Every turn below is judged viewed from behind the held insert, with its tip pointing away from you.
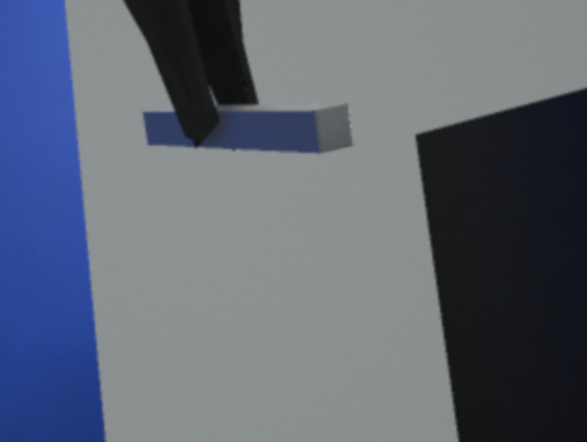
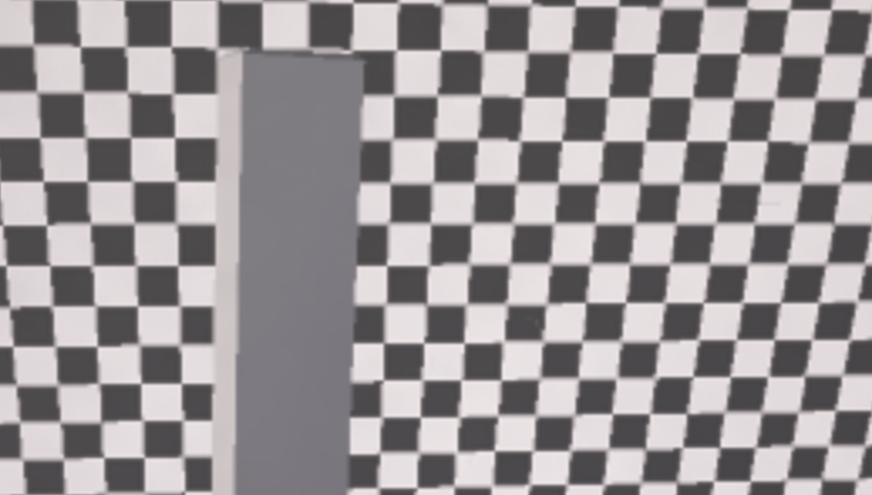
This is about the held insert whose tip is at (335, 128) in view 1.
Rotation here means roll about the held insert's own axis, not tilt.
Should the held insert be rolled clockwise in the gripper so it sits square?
No

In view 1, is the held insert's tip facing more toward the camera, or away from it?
Toward

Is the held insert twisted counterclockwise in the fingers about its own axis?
No
